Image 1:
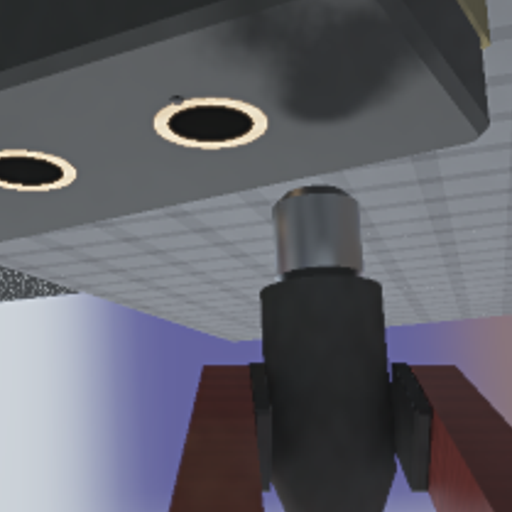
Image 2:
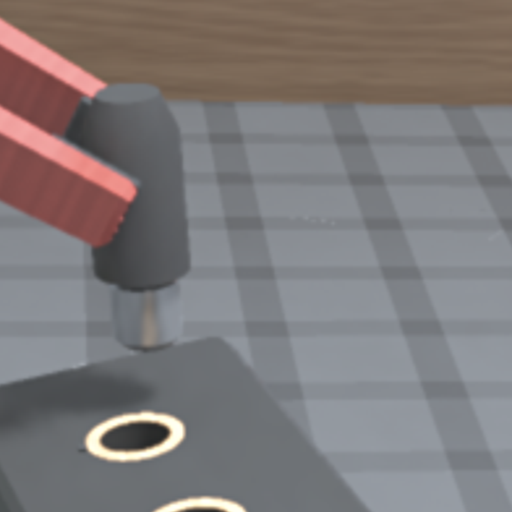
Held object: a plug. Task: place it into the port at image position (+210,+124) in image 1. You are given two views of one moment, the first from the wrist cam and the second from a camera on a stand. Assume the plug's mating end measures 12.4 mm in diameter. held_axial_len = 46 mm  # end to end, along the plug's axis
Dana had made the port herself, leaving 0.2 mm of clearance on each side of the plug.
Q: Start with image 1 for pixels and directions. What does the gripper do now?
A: Swing the plug's back end 3° to the near side, pivoting on its tip. Shift the plug 15 mm left and 1 mm to the near side. Then guide it straight in.
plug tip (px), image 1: (314, 195)
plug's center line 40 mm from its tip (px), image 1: (332, 482)
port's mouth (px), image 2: (135, 436)
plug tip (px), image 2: (149, 342)
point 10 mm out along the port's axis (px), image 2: (127, 385)
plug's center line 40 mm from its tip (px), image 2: (129, 125)
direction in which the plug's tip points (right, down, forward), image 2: [0.00, 0.89, 0.46]
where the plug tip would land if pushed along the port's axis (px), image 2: (157, 398)
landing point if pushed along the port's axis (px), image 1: (311, 124)
